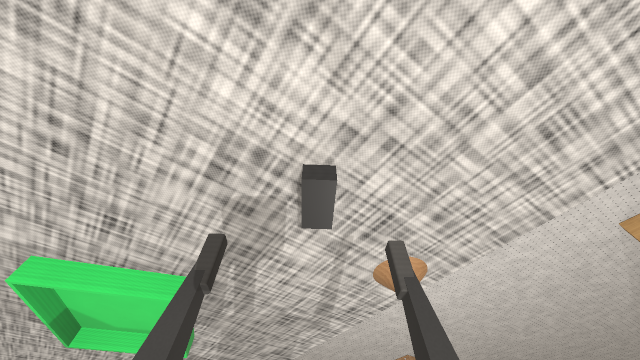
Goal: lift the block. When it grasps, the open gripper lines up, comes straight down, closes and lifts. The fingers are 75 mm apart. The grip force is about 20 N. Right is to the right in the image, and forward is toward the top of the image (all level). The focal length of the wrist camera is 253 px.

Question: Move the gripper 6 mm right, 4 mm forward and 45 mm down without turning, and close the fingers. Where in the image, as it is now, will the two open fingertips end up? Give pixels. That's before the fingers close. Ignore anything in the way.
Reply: (256, 173) and (381, 179)

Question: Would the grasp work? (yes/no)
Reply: yes
